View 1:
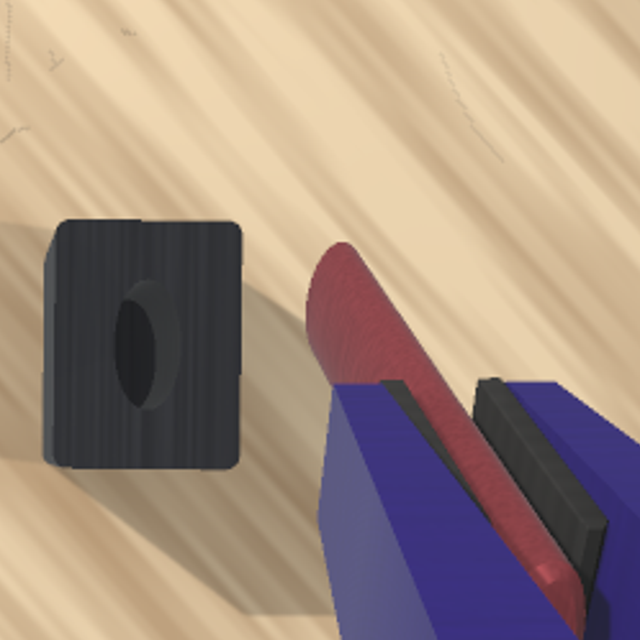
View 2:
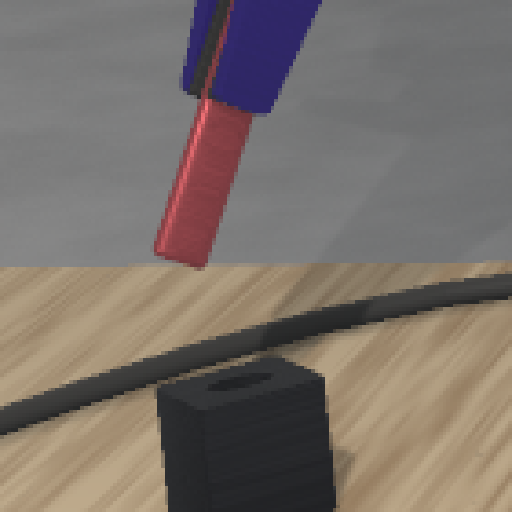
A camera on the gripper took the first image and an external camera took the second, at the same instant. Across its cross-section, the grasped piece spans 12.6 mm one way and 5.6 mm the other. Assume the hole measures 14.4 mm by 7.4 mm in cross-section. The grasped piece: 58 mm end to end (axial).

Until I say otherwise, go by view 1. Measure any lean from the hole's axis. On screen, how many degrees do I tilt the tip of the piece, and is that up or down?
28°, down
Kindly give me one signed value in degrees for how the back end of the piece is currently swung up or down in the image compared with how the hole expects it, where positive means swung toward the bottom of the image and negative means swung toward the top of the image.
+28°
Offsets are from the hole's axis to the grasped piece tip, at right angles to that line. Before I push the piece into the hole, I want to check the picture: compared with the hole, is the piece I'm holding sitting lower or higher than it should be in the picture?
higher
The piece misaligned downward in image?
No
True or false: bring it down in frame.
True
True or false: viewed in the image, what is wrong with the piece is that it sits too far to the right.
True
